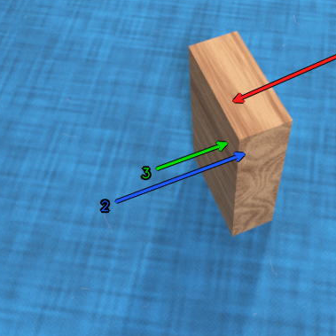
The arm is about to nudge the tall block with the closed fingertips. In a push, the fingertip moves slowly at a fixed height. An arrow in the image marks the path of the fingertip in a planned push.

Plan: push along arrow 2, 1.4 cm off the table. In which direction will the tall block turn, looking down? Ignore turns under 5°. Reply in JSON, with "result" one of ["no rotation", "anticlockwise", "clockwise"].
{"result": "clockwise"}
